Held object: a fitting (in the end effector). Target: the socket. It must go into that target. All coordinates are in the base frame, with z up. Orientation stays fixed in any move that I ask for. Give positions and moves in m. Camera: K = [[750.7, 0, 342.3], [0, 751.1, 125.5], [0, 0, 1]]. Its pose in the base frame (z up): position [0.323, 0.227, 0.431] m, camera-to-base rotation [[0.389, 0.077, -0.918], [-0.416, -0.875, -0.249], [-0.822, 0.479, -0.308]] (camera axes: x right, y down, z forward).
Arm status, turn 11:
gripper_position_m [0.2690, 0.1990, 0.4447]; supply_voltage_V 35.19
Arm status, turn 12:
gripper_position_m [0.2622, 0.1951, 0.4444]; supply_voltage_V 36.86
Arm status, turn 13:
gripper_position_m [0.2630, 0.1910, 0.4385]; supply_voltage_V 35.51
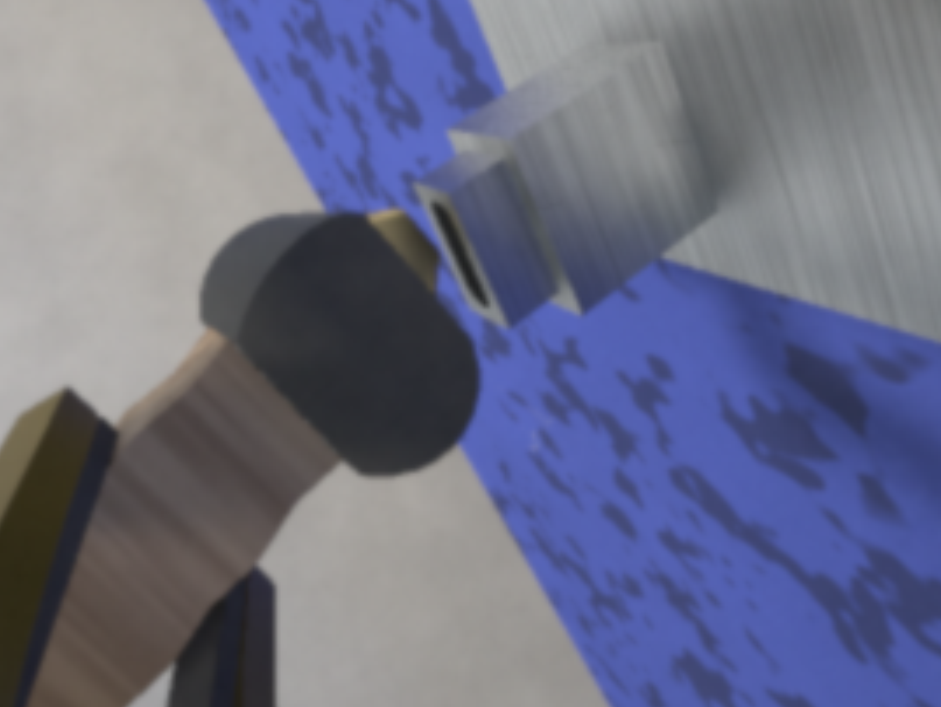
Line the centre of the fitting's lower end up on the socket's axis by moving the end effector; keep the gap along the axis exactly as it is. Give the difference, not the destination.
[0.0031, -0.0027, 0.0000]
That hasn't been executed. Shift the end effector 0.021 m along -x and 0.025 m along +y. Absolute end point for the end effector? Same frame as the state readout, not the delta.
[0.2420, 0.2160, 0.4385]
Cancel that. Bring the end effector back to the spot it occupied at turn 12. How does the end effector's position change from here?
[-0.0008, 0.0041, 0.0059]
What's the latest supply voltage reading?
35.51 V
